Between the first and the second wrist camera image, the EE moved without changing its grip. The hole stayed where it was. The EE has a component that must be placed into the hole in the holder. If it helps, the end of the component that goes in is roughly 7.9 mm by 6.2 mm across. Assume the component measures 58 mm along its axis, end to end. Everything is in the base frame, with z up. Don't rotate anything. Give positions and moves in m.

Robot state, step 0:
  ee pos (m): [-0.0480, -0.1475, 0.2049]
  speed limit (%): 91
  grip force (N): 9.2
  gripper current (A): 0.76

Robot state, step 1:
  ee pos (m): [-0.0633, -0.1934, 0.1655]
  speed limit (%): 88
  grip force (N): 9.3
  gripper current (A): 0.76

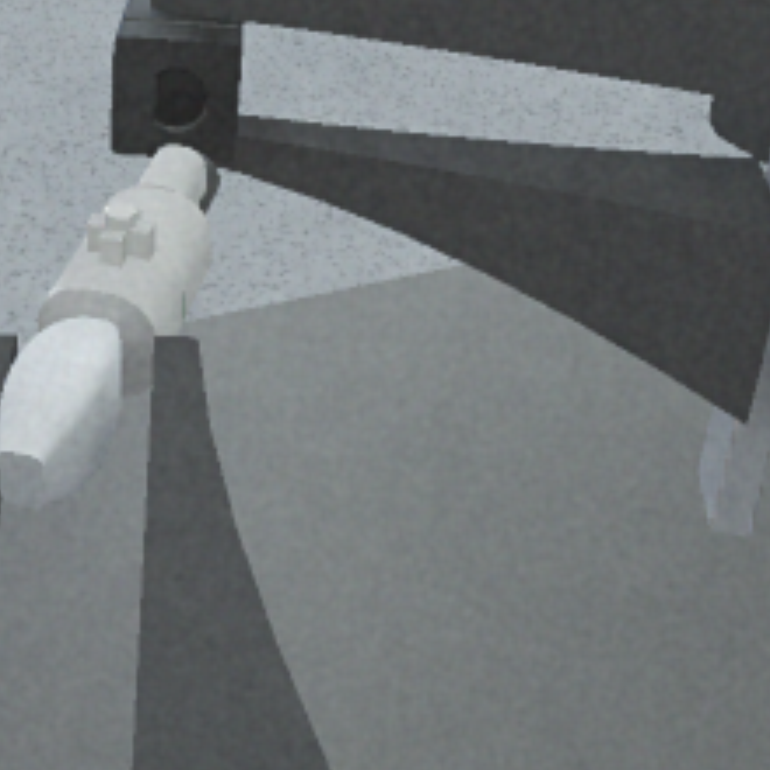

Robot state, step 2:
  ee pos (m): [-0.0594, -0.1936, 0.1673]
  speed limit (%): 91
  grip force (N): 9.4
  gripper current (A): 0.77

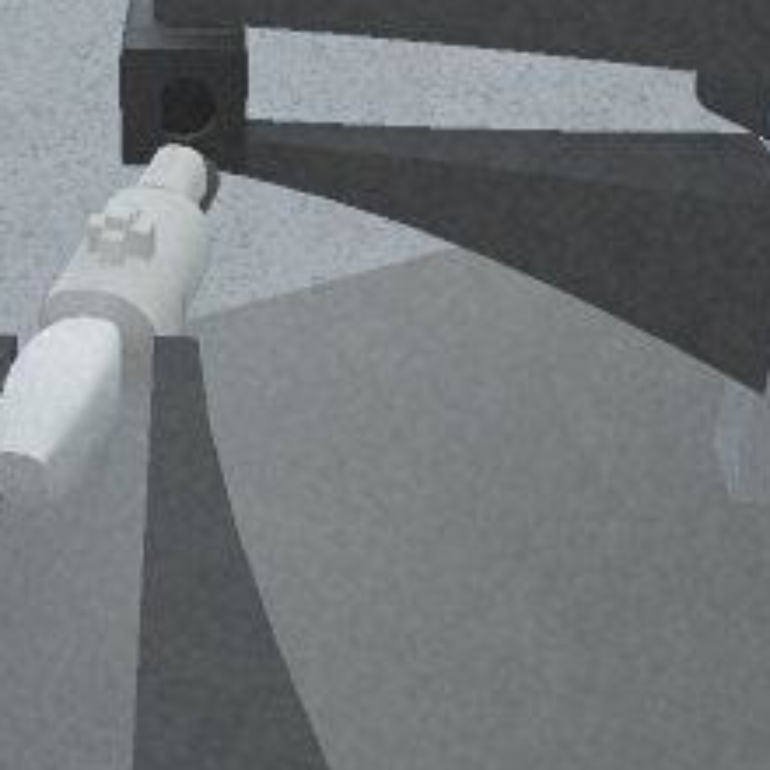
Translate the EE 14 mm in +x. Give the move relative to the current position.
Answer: [0.0140, 0.0000, 0.0000]
